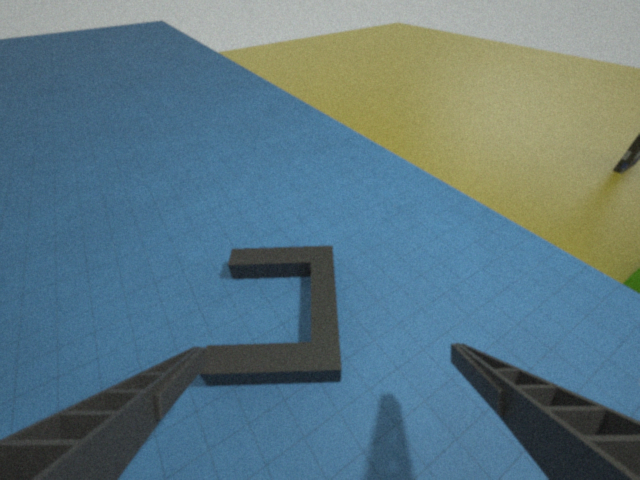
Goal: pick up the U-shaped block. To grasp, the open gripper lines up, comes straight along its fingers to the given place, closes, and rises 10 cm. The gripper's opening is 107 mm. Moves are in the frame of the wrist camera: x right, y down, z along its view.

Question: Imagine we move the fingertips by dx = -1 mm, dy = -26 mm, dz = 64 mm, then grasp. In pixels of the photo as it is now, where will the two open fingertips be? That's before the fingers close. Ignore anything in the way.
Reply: (241, 278) and (406, 276)

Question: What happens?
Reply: The fingers miss it, and close on air.

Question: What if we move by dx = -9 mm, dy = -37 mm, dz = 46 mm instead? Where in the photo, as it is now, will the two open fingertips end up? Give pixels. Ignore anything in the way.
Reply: (219, 264) and (400, 261)
